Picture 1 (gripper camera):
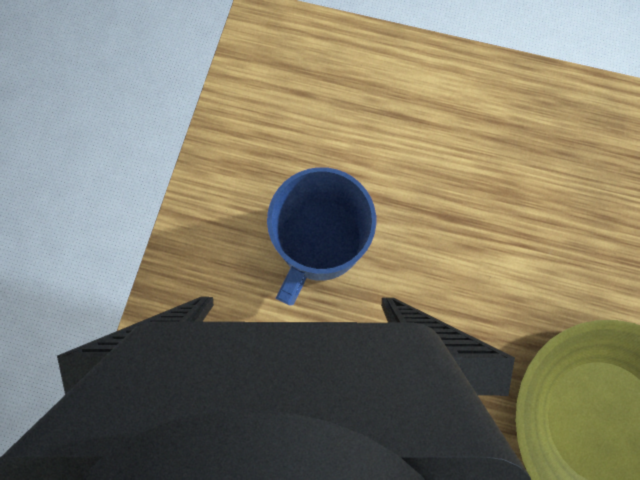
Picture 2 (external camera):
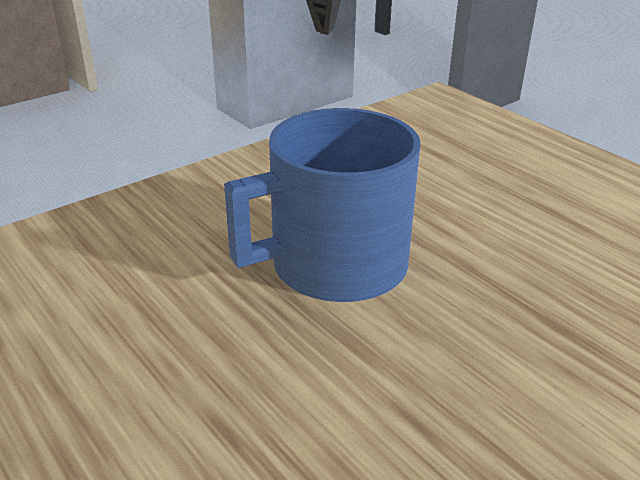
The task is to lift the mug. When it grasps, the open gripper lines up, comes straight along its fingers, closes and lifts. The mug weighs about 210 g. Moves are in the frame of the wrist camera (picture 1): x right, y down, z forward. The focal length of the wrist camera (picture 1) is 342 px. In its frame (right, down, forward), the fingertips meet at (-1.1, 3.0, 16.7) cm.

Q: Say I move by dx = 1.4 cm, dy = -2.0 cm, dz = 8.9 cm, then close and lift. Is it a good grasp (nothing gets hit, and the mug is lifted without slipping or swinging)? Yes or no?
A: No

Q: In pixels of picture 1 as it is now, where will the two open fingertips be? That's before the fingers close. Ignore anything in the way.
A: (268, 253) and (378, 253)

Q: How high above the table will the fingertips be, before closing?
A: 8.0 cm

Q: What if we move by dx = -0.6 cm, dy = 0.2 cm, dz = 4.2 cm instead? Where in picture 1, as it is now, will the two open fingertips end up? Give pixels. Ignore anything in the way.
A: (225, 292) and (358, 293)

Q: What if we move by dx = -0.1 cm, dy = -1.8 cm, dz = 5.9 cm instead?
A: (239, 258) and (363, 258)

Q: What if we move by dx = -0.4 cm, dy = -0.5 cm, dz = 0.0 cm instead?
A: (206, 291) and (373, 291)

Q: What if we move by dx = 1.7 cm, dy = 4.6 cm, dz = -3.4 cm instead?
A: (229, 434) and (440, 434)
